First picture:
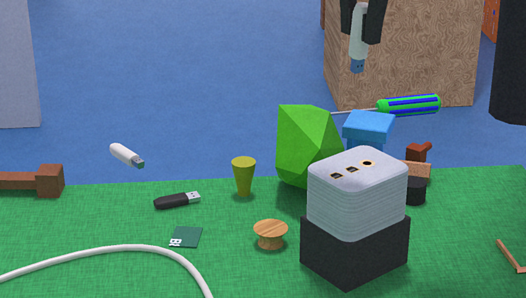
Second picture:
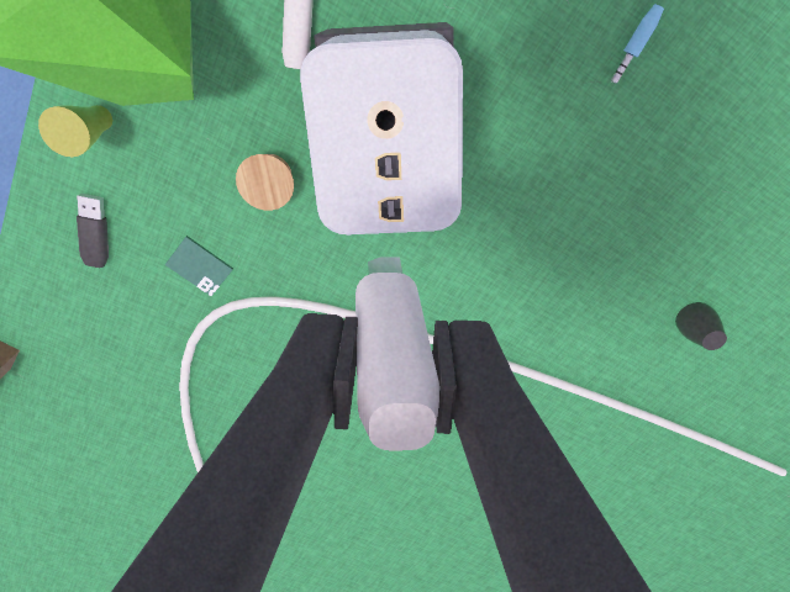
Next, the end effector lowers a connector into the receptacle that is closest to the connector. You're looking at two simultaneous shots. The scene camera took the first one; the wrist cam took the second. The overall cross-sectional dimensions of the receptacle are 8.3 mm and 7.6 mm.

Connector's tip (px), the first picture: [355, 71]
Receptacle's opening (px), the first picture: [351, 169]
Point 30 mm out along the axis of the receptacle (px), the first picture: [353, 134]
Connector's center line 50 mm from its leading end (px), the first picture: [363, 7]
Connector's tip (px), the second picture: [383, 272]
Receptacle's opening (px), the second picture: [388, 166]
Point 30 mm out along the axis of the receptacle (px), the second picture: [386, 193]
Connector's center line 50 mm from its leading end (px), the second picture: [401, 418]
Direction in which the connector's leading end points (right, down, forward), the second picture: [-0.08, -0.49, 0.87]
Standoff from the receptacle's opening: 82.5 mm
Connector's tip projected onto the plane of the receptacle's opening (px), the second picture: [390, 170]
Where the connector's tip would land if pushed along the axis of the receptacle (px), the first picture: [351, 170]
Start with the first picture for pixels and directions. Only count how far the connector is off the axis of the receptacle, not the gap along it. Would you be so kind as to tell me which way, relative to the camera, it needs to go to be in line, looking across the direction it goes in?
Away from the camera
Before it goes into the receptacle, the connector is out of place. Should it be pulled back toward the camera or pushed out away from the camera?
Pushed out
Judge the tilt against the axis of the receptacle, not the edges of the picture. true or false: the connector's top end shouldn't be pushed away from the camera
false
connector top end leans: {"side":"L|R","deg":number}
{"side":"R","deg":3}
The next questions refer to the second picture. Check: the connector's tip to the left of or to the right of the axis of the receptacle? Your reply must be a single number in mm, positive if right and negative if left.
+1.0
